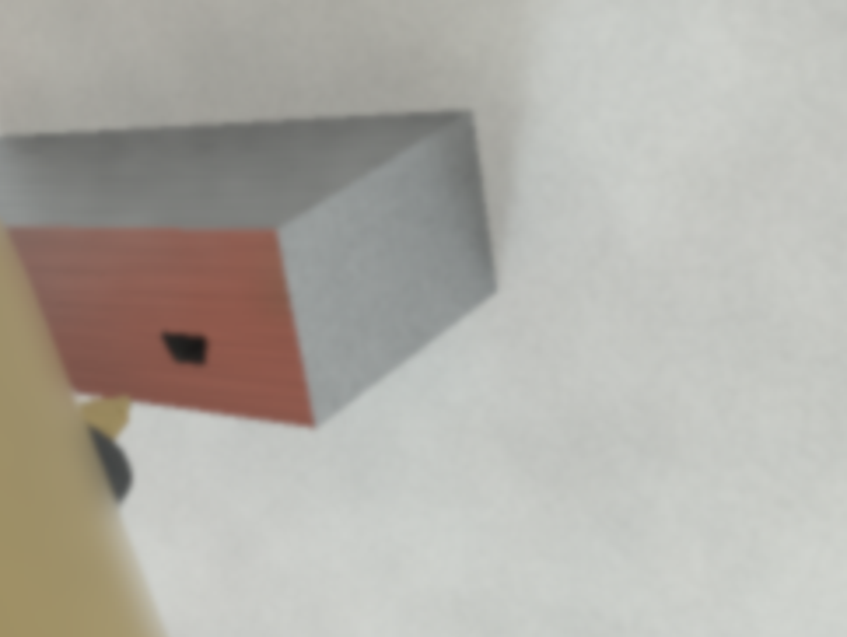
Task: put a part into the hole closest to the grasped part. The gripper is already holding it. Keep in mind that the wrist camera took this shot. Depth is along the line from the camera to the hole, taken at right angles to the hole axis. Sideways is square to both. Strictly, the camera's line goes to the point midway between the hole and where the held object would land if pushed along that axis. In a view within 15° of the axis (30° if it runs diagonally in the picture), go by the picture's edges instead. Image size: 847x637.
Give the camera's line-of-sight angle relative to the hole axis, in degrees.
48°
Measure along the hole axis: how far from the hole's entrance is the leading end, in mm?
13.7 mm
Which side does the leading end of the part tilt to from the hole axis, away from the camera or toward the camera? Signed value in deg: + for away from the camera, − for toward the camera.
17
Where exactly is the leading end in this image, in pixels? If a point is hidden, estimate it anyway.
[107, 411]
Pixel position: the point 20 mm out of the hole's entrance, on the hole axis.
[43, 442]
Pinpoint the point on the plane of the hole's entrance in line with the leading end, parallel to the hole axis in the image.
[203, 348]
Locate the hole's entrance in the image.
[186, 348]
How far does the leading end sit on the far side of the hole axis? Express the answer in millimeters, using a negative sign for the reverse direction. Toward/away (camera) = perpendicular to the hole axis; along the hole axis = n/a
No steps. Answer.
-2.0
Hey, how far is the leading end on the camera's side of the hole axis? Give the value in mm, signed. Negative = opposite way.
2.0
